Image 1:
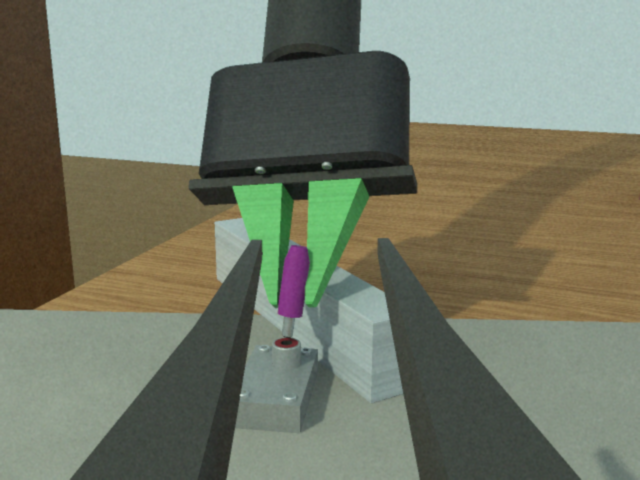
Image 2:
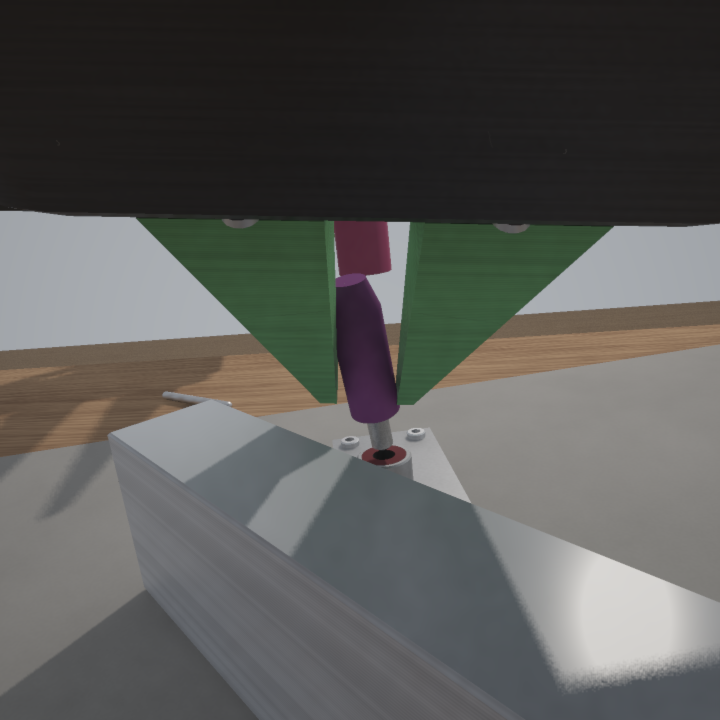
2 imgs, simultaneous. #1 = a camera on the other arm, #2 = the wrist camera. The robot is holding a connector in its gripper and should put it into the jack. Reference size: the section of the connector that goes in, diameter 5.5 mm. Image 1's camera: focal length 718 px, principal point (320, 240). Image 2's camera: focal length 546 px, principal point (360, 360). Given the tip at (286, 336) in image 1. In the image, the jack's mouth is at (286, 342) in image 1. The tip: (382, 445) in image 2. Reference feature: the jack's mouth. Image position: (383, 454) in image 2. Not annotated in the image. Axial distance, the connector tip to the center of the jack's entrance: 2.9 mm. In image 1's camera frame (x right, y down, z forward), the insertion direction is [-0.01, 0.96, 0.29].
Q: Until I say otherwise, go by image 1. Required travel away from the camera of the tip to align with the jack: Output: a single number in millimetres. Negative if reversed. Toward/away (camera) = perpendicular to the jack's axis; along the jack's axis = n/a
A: -1

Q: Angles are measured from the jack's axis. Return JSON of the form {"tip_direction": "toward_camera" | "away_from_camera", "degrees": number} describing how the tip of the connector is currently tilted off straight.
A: {"tip_direction": "toward_camera", "degrees": 9}

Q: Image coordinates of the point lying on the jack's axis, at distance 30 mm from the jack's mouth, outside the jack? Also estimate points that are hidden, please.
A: (285, 284)

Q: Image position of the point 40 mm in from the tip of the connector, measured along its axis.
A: (298, 255)

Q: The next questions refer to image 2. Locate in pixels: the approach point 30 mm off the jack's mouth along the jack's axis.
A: (373, 340)

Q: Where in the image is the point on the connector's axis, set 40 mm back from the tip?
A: (351, 298)

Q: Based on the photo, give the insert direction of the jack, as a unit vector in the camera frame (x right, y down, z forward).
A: [0.10, 0.96, 0.27]

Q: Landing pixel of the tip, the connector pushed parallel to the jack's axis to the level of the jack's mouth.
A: (383, 456)

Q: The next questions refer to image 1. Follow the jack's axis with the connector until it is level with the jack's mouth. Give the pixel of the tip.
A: (286, 342)
